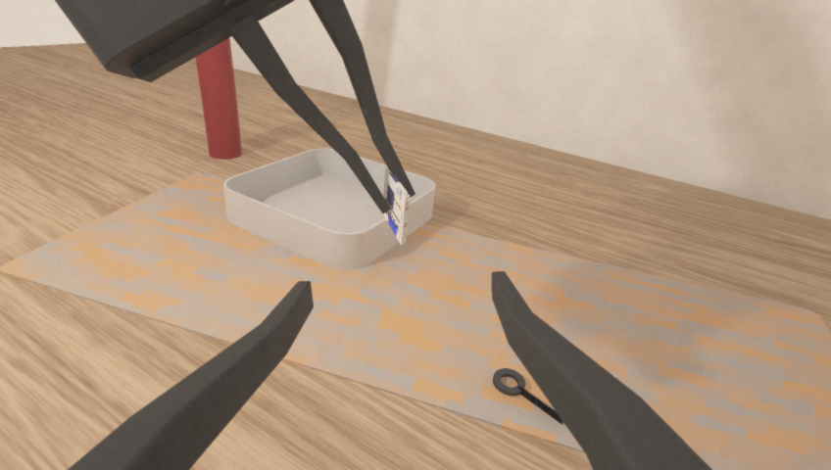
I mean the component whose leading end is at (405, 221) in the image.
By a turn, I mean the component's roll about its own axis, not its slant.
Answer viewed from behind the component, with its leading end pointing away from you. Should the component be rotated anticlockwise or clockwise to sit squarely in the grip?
clockwise

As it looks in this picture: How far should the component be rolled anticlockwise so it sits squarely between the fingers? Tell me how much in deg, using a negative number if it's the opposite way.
30

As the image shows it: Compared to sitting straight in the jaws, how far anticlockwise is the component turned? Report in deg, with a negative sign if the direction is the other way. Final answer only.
-30
